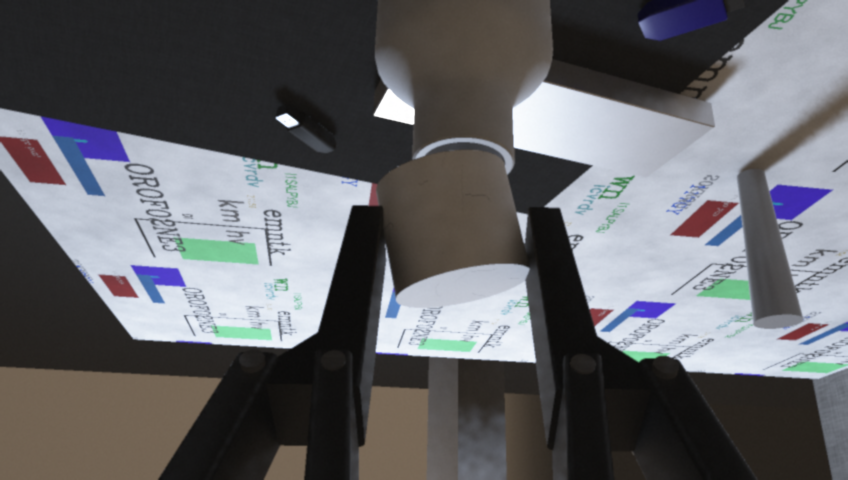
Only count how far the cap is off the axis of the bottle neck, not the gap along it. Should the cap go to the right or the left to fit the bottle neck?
It should go to the right.
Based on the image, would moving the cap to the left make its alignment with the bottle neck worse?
Yes
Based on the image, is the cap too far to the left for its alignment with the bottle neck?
Yes
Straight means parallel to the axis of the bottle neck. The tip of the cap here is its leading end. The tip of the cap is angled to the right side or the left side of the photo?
It is angled to the left side.
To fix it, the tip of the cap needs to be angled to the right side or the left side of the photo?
It needs to be angled to the right side.
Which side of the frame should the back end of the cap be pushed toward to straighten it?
Left
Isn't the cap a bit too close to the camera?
Yes
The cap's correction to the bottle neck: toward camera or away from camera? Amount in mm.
Away from camera, 18 mm.
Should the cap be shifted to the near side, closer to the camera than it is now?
No
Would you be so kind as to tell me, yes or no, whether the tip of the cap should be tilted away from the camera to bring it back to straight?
Yes
